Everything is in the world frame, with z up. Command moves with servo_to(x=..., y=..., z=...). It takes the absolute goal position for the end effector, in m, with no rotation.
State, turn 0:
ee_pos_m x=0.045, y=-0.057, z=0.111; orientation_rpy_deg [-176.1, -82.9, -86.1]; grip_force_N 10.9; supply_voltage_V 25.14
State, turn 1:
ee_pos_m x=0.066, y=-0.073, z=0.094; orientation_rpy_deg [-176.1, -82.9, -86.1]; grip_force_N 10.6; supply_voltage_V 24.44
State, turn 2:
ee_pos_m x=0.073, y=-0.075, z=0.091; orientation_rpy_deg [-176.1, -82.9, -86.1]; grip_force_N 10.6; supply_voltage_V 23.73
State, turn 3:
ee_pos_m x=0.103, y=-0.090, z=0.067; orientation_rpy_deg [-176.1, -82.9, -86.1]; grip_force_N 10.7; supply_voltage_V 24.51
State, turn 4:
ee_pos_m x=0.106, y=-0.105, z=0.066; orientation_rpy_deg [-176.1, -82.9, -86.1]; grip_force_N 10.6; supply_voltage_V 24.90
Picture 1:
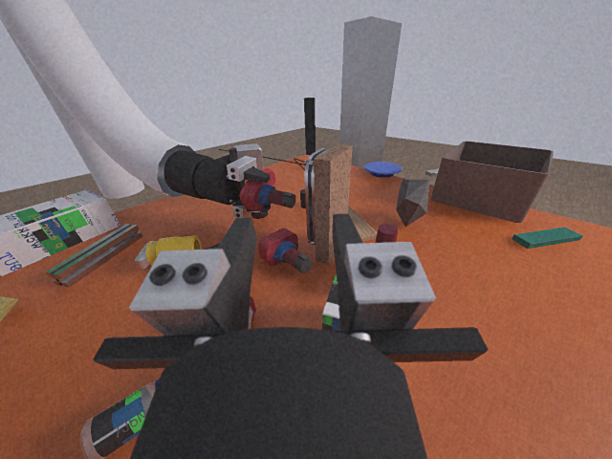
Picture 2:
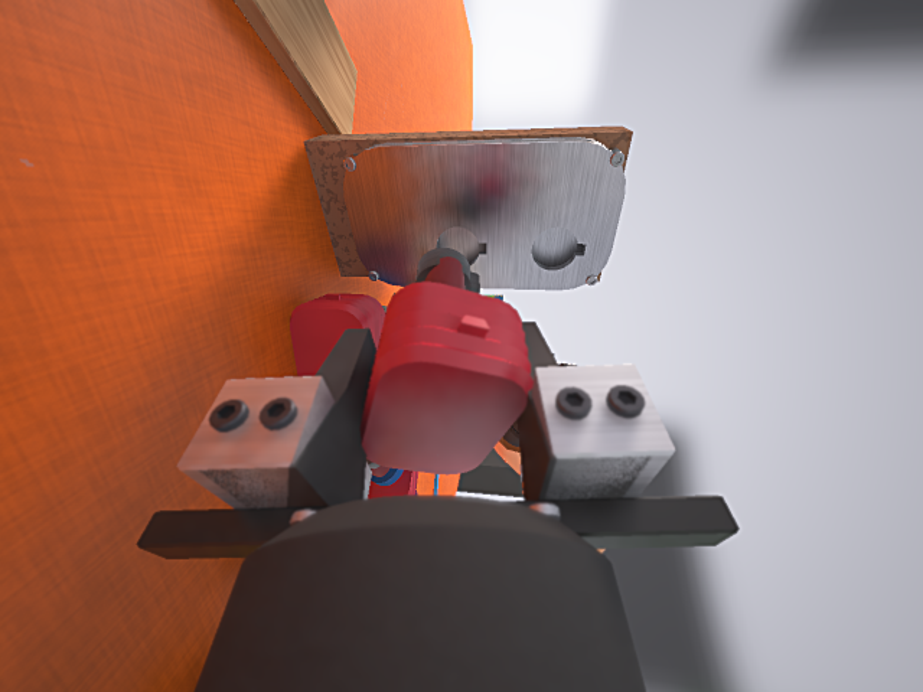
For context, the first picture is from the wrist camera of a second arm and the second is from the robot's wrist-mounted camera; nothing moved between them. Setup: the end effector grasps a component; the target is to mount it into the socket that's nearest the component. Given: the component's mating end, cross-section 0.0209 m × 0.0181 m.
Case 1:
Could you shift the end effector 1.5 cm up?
servo_to(x=0.106, y=-0.105, z=0.081)
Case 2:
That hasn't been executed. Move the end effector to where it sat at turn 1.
servo_to(x=0.066, y=-0.073, z=0.094)
